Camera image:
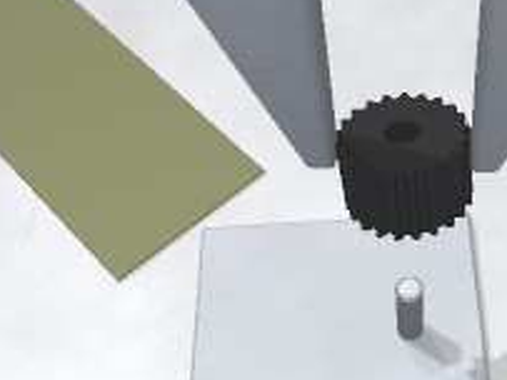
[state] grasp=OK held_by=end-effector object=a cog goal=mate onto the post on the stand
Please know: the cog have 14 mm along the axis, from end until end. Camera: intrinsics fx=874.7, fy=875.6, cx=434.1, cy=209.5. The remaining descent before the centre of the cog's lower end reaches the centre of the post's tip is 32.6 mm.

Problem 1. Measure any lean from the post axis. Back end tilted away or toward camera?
away
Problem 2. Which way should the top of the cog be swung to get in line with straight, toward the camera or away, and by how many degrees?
Toward the camera, 15°
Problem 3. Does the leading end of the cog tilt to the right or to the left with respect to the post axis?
right
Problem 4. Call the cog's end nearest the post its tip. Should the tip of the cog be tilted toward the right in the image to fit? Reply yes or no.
no
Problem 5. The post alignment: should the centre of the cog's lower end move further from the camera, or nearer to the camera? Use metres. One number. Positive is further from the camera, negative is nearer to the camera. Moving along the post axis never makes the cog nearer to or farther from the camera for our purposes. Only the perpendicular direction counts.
-0.001
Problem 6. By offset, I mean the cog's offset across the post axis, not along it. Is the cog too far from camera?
Yes
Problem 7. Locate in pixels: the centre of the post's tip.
[409, 288]
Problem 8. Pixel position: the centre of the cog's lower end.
[409, 196]
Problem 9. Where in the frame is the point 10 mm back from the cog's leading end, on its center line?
[404, 152]
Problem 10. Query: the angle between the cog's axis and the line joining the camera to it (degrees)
49
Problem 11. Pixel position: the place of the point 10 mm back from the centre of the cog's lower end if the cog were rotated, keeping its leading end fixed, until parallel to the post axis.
[408, 163]
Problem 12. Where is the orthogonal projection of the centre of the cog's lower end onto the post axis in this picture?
[406, 202]
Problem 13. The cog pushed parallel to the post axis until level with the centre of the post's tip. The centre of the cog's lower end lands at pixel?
[411, 282]
